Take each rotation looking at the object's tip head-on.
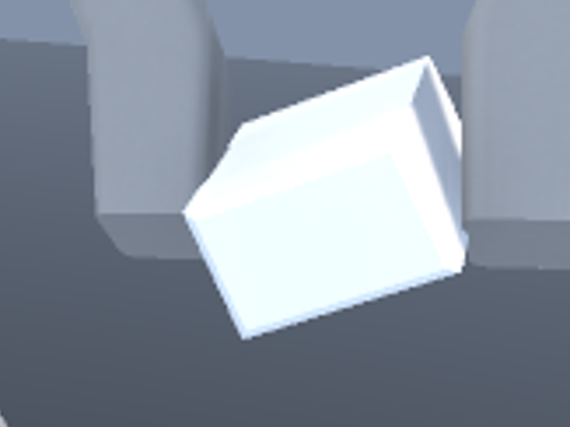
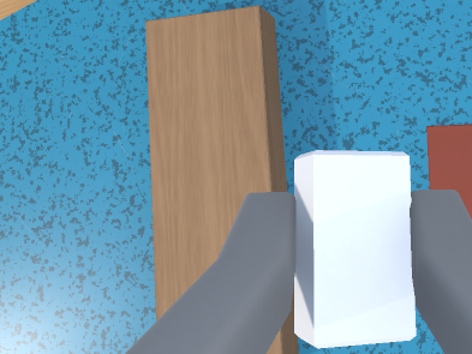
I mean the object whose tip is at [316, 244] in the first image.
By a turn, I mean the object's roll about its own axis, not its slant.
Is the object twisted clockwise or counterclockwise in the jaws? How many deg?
21 degrees counterclockwise
